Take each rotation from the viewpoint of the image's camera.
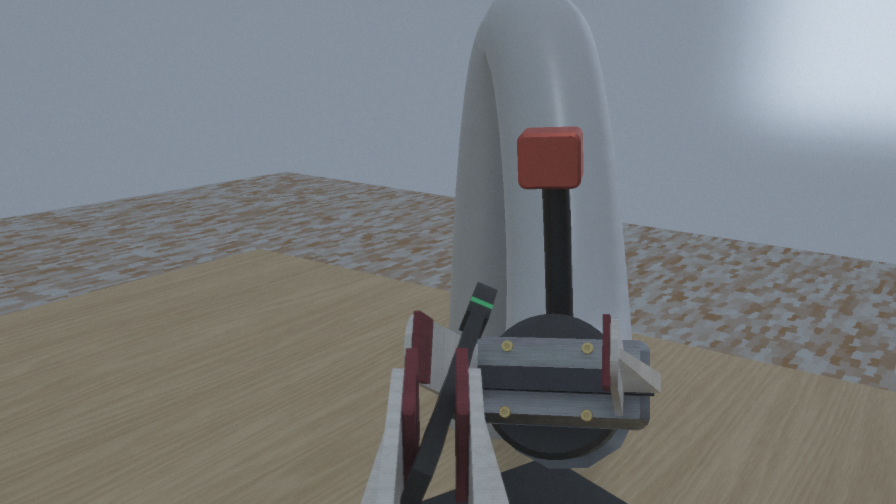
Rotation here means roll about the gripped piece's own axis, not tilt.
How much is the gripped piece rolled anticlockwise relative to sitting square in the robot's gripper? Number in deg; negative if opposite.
-21
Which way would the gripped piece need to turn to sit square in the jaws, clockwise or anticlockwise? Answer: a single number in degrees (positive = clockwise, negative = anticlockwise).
-21
